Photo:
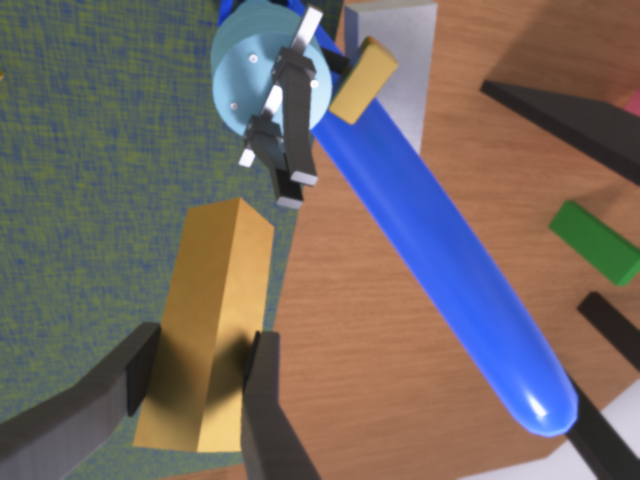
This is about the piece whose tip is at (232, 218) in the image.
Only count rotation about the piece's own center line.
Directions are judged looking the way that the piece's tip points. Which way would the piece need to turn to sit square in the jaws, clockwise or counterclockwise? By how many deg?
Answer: 29° clockwise
